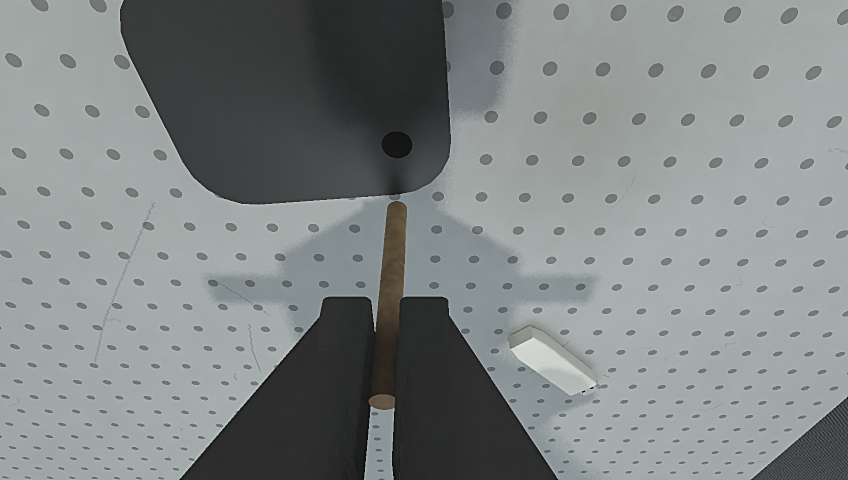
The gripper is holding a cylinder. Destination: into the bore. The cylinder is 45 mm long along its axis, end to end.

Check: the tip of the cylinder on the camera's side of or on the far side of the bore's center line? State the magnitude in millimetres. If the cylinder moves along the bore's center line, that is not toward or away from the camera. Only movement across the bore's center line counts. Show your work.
Tip at (397,209), bore at (396,145)
Gap along the axis ≈ 0.2 mm
Pushed straight in, it lands at (397,208)
Its miss has a component of 63.2 px away from the camera
Scale that way ≈ 4.1 px/mm
Offset = 63.2 / 4.1 = 15.4 mm
Answer: far side, 15.4 mm
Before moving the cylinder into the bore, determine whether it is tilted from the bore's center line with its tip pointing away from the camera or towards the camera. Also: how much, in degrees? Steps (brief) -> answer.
Tip at (397,209)
30 mm back along its center line: (389,320)
If it were straight, that would be at (389,320)
The difference has a component of 0.0 px away from the camera
At about 3.81 px/mm, that's 0.0 / 3.81 = 0.0 mm
Its back end leans asin(0.0 / 30) = 0° that way
Answer: 0°
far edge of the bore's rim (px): (396,158)
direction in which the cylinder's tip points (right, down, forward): [0.00, -0.66, 0.75]
